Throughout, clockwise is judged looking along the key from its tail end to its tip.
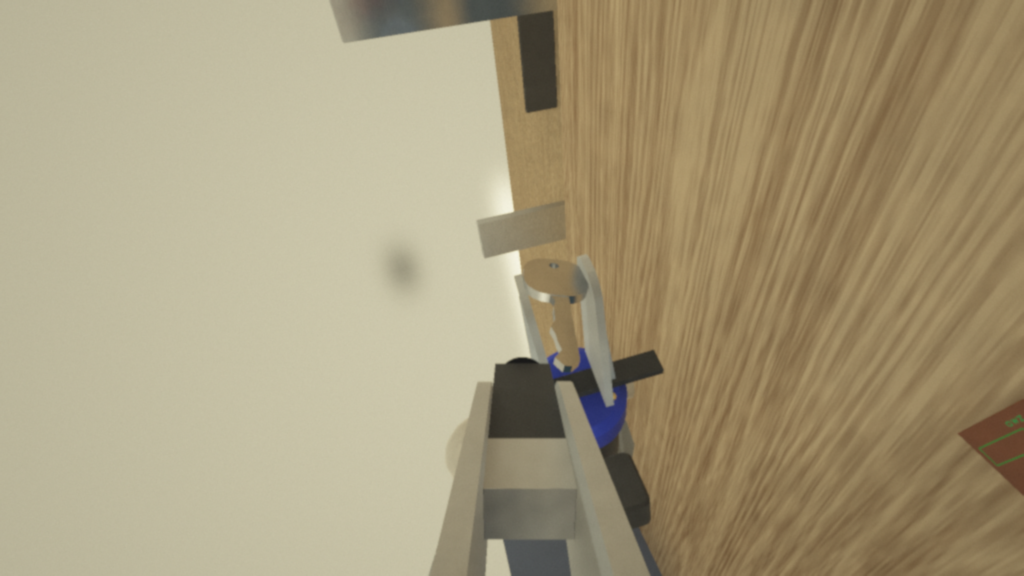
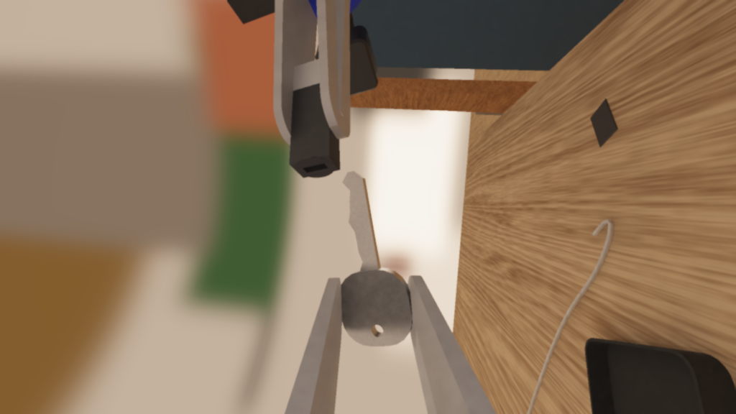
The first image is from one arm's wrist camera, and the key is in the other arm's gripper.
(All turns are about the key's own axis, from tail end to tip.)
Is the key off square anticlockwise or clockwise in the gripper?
anticlockwise
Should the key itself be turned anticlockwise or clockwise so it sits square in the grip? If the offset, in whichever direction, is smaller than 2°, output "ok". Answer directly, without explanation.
clockwise
